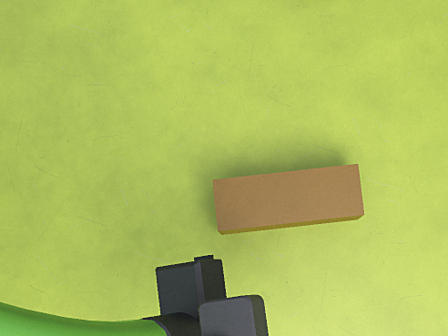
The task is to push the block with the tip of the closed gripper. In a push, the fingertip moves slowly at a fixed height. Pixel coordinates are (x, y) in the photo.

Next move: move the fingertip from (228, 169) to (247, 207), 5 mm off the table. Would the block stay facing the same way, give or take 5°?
No.
